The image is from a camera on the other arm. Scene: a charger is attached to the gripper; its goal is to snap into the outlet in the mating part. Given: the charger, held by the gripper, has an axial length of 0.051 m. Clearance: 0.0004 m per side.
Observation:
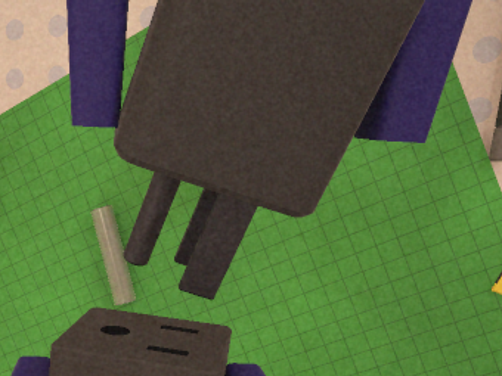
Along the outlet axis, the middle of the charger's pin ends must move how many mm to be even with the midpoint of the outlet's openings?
11.7 mm
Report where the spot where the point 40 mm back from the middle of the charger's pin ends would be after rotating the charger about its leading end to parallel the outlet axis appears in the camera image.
(191, 25)
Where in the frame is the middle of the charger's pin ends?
(165, 271)
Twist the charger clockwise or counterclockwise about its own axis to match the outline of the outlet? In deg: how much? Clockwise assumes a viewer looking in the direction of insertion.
clockwise, 15.3°
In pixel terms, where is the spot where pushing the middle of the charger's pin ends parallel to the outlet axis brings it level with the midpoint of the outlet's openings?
(158, 331)
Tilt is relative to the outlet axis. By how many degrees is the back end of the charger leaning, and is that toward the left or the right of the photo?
15.6°, toward the right.
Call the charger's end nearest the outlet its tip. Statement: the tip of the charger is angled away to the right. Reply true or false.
false
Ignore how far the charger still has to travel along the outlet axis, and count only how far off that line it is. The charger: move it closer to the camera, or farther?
Closer
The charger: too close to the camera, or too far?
Too far
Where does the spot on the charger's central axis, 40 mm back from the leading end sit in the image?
(264, 36)
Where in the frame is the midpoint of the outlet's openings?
(146, 335)
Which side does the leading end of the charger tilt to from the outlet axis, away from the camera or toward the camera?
away
